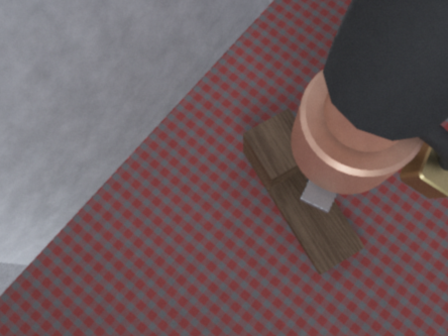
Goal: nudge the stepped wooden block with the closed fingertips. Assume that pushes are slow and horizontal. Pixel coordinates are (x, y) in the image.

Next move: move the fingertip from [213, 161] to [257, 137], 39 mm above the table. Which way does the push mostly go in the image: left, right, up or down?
right

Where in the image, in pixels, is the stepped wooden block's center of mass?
[289, 173]

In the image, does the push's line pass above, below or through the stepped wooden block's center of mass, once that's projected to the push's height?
Above it

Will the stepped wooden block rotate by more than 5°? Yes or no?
Yes
